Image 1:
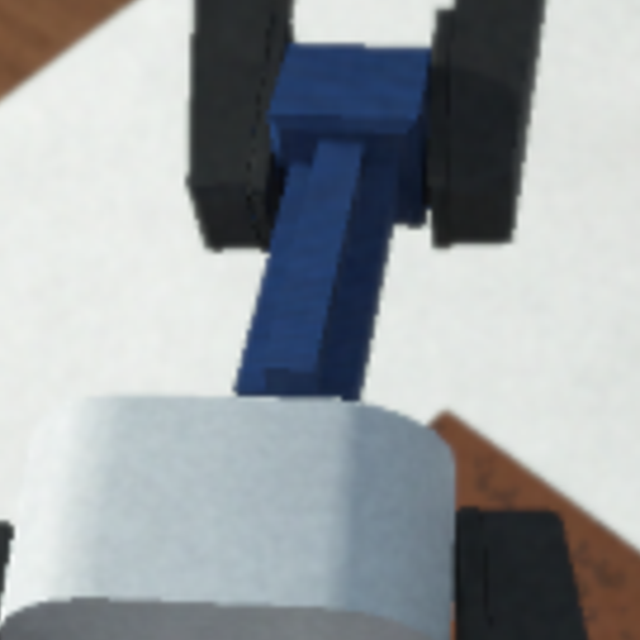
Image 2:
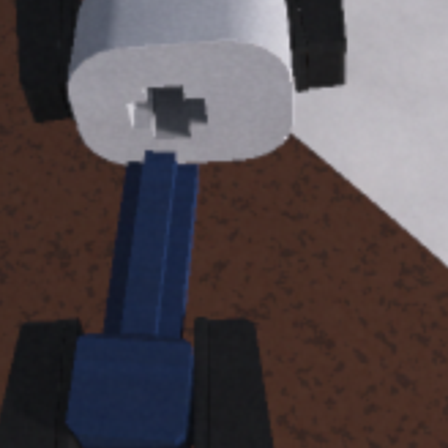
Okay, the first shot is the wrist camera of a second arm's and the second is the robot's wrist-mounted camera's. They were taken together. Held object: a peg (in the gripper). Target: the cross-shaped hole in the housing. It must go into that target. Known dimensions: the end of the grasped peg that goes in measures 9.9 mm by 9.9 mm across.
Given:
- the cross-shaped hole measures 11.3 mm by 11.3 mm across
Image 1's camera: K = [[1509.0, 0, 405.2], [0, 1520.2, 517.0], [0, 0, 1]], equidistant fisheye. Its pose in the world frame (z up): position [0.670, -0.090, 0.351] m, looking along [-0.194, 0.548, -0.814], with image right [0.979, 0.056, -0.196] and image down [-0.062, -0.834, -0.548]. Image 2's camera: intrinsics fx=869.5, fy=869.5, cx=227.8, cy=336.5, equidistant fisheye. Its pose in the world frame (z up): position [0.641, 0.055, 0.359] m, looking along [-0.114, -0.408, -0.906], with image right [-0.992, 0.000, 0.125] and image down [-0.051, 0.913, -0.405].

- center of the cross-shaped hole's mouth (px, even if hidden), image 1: (276, 494)
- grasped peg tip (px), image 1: (295, 408)
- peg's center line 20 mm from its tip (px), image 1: (333, 236)
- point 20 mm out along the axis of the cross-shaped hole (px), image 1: (296, 288)
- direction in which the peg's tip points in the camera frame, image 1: [-0.13, 0.81, -0.57]
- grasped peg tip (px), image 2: (163, 170)
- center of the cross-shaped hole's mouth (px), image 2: (167, 113)
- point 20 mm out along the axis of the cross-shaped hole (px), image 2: (163, 224)
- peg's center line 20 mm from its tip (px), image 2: (147, 299)
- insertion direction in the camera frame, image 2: [-0.01, -0.88, 0.47]
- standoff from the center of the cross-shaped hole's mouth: 9.2 mm
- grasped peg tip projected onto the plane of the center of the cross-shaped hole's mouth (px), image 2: (165, 123)
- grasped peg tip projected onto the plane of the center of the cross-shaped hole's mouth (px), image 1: (285, 507)

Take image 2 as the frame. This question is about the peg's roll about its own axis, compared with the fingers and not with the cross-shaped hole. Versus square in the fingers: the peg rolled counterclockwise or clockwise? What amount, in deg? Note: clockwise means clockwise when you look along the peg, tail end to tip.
1 degree counterclockwise

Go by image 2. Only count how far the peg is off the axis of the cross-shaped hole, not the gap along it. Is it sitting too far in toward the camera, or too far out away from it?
Too far out away from it

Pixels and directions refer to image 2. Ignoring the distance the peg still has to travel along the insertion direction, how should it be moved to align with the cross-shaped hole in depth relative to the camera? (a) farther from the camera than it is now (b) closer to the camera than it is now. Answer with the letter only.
b

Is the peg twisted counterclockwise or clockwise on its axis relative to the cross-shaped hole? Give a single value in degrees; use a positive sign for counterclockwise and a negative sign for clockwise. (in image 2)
-4

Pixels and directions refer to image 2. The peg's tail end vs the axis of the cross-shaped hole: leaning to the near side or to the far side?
far side

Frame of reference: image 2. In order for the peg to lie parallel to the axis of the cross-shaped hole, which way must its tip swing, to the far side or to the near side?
far side

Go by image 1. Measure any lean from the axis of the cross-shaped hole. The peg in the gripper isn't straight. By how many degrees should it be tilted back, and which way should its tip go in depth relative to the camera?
5°, tip away from the camera
